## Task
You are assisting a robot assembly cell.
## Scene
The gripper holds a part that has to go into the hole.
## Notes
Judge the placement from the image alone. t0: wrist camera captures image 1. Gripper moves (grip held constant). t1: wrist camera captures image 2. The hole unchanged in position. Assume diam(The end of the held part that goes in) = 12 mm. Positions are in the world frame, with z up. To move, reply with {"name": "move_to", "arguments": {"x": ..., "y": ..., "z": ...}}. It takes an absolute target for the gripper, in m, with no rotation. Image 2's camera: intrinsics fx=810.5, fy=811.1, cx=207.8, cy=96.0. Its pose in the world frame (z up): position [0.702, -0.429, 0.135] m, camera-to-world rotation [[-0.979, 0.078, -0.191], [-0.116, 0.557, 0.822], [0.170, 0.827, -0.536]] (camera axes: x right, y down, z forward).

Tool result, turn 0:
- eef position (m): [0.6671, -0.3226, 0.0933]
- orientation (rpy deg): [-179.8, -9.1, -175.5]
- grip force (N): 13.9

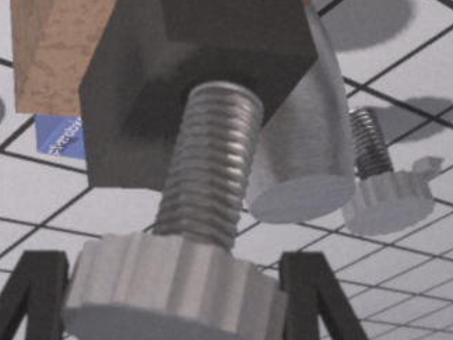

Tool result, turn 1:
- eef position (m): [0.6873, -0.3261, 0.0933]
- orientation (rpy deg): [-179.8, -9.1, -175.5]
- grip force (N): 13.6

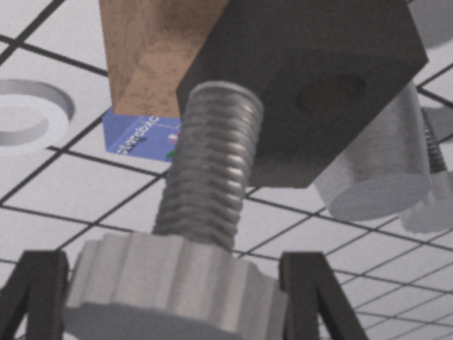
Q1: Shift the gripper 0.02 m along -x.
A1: {"name": "move_to", "arguments": {"x": 0.6673, "y": -0.3261, "z": 0.0933}}
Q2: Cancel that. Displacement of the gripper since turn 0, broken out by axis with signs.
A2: [0.0202, -0.0035, 0.0000]
